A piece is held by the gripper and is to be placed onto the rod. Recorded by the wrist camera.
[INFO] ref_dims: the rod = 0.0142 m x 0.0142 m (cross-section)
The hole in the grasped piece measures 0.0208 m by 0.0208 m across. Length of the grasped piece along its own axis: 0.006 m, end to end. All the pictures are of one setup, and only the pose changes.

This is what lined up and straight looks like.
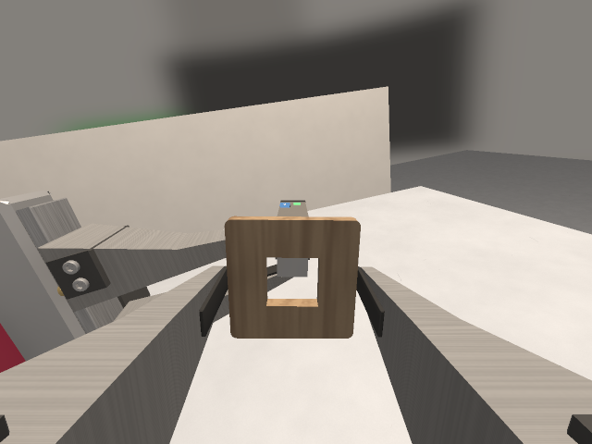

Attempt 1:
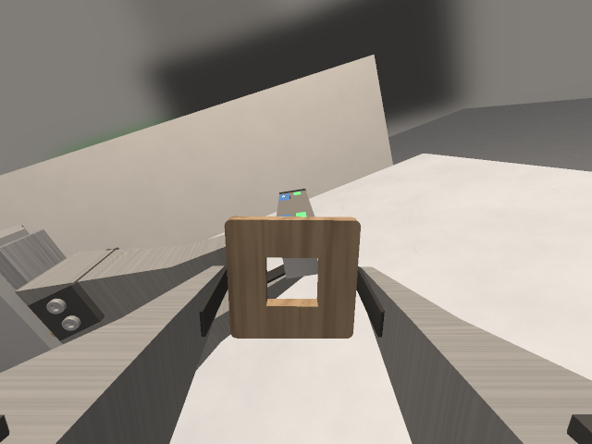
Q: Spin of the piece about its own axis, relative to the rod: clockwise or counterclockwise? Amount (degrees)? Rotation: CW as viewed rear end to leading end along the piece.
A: Clockwise, 9°
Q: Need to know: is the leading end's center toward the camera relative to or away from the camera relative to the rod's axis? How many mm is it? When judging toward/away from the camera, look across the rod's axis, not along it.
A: Away, 5.8 mm
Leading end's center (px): (292, 276)
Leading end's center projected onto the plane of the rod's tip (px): (292, 274)
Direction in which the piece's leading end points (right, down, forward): [-0.01, -0.25, 0.97]

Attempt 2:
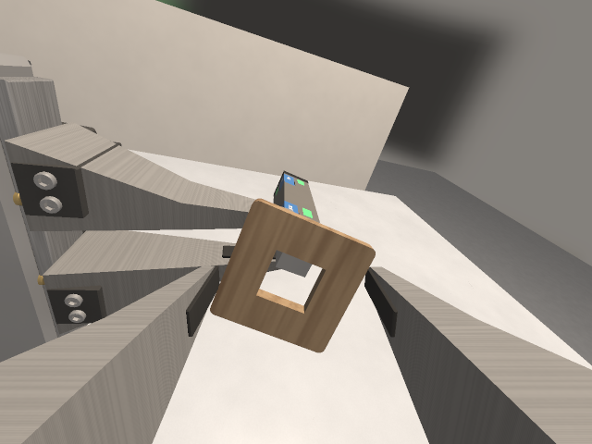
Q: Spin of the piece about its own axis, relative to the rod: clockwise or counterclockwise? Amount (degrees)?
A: Counterclockwise, 1°
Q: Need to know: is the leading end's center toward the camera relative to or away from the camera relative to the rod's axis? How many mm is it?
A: Away, 3.6 mm
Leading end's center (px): (290, 276)
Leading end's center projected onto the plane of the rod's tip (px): (290, 266)
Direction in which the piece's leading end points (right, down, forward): [-0.01, -0.25, 0.97]

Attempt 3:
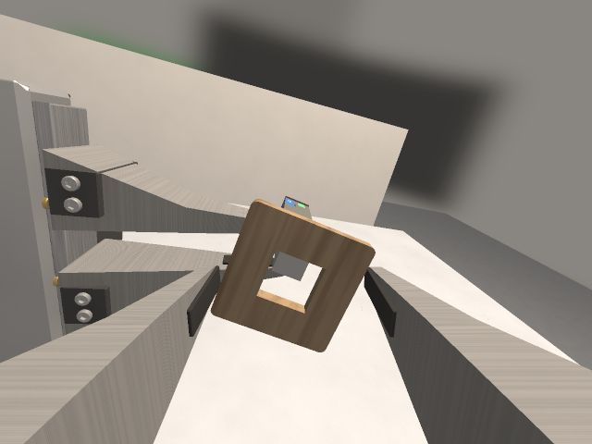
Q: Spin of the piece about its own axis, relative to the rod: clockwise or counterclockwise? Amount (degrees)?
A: 0°
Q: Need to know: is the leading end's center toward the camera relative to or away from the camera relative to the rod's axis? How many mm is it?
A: Away, 0.9 mm
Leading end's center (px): (290, 276)
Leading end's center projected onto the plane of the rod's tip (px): (291, 264)
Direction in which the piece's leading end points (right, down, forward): [-0.01, -0.25, 0.97]
